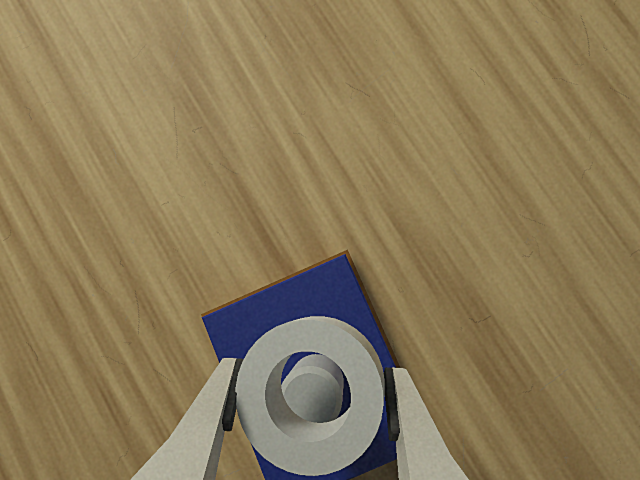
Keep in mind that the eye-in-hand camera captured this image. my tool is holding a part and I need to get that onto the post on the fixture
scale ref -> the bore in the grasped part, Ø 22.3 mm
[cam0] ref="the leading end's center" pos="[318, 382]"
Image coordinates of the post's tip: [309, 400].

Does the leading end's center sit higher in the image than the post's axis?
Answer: Yes
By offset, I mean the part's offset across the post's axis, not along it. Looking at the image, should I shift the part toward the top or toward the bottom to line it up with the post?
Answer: Shift it toward the bottom of the image.
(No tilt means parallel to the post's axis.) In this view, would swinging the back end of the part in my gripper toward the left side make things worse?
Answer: Yes
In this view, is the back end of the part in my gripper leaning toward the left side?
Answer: Yes
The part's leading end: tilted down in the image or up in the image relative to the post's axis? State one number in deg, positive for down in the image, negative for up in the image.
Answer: 0
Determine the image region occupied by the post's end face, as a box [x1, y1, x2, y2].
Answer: [283, 373, 336, 427]
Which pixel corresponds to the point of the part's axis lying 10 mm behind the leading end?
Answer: [311, 390]
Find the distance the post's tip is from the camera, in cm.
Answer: 15.6 cm
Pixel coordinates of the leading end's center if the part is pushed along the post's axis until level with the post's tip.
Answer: [322, 370]
